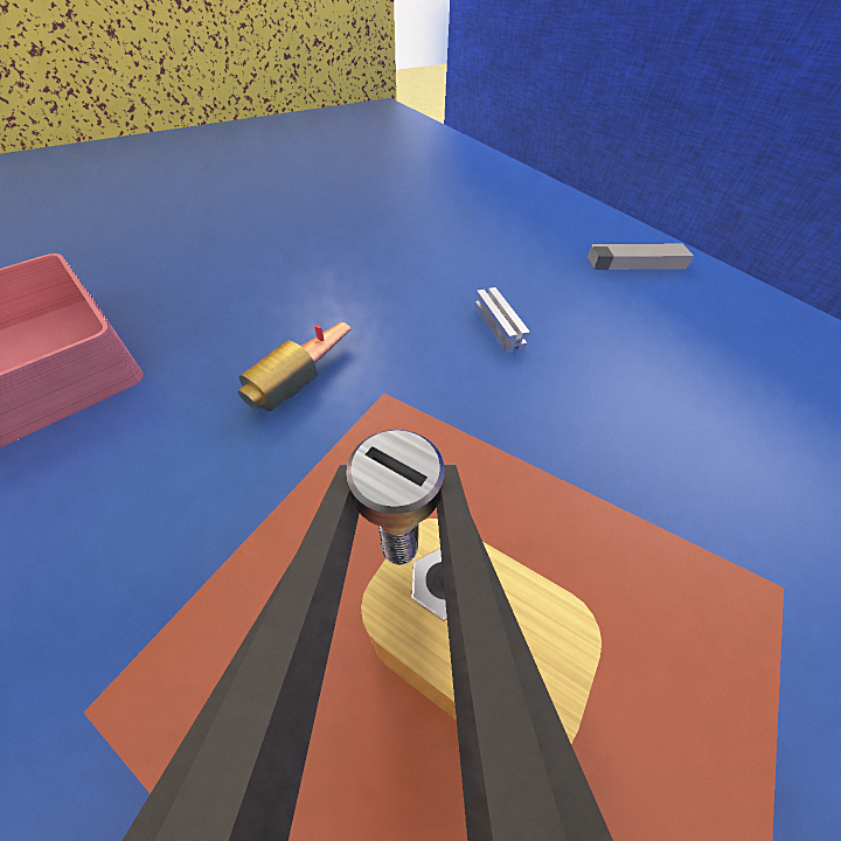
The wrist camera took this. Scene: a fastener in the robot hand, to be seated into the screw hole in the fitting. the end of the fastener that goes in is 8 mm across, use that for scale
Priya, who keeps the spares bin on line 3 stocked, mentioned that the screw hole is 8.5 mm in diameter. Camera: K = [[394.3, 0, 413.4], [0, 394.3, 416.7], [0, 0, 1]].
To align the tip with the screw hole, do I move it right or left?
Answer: Right
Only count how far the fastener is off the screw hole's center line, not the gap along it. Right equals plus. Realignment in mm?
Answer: 10 mm
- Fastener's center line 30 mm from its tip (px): (396, 476)
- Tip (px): (400, 547)
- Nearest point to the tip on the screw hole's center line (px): (446, 564)
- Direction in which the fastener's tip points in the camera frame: [-0.01, 0.63, 0.77]
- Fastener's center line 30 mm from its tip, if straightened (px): (394, 476)
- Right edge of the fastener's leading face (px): (417, 548)
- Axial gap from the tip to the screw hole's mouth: 1.0 cm
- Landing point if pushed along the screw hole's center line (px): (401, 564)
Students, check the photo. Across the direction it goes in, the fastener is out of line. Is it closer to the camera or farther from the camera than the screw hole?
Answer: Farther
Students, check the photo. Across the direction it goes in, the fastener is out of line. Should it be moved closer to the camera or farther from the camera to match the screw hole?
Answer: Closer
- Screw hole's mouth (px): (443, 580)
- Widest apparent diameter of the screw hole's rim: 38 px
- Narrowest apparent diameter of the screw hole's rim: 36 px
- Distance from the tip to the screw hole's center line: 1.1 cm
